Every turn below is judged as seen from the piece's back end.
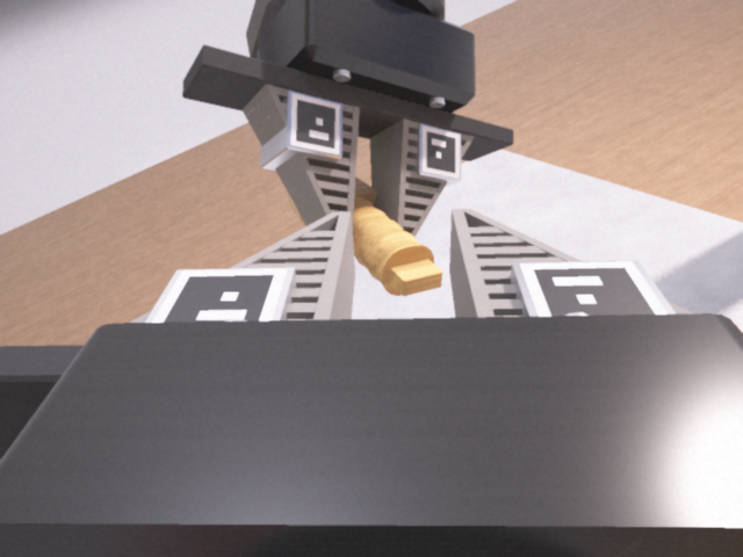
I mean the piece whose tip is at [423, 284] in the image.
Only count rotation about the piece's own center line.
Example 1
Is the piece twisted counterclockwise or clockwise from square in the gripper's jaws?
clockwise
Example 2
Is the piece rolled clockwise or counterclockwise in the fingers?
clockwise
